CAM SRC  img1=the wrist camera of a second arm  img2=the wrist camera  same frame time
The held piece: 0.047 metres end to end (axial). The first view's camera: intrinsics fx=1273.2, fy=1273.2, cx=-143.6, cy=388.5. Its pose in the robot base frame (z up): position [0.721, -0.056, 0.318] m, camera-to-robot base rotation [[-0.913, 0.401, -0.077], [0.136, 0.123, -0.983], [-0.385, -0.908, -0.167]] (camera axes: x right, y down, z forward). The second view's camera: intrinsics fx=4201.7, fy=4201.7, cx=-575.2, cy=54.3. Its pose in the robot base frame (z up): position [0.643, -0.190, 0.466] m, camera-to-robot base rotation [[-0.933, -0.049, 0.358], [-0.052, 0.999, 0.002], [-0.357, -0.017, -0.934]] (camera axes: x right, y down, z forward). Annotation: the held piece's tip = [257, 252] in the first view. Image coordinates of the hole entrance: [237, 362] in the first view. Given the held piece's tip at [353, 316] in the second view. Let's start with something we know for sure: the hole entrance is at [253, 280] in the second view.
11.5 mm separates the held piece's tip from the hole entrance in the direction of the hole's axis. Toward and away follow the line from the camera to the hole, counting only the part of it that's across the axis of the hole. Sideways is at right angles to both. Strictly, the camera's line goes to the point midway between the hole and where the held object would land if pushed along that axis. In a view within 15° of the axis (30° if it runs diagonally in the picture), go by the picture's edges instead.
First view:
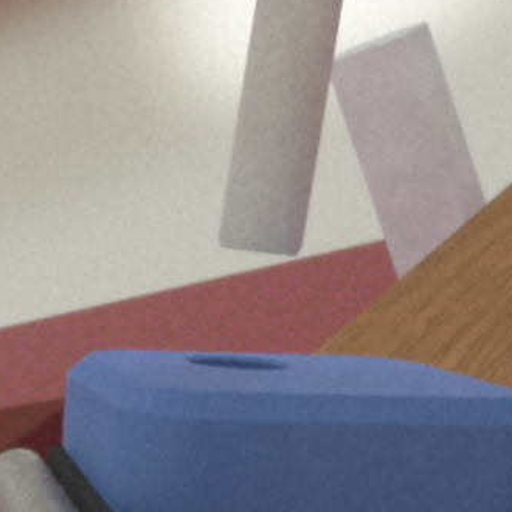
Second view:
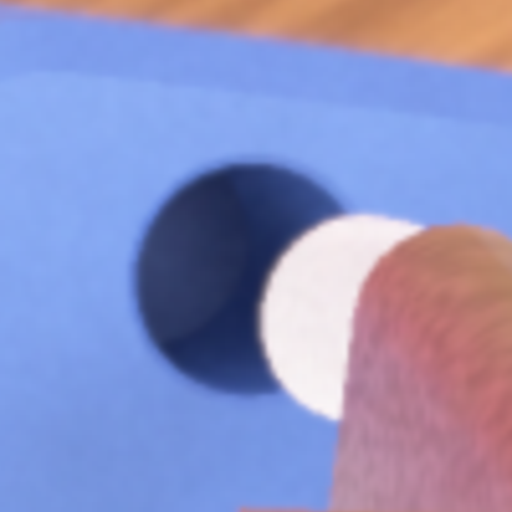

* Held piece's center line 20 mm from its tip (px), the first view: [290, 53]
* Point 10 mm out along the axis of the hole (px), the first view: [244, 265]
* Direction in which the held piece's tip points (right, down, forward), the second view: [-0.14, -0.05, 0.99]
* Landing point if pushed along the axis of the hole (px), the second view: [279, 288]
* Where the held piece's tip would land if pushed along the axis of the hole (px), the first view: [249, 362]
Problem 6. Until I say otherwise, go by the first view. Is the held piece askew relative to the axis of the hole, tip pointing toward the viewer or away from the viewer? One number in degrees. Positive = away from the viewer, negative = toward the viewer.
-2
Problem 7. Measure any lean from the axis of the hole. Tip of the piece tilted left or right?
Left
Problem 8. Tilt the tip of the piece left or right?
Right
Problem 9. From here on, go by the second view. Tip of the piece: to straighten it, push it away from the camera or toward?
Away
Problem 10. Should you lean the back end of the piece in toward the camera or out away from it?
toward
